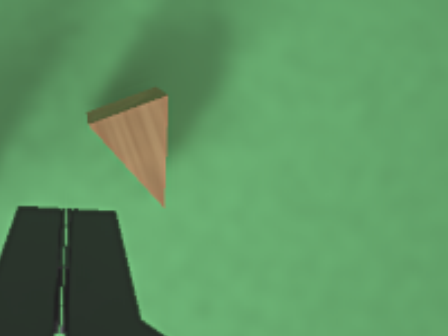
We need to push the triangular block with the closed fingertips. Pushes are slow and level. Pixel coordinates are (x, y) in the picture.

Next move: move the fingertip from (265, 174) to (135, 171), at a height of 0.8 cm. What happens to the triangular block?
It slides, and turns clockwise by about 50° (seen from above).
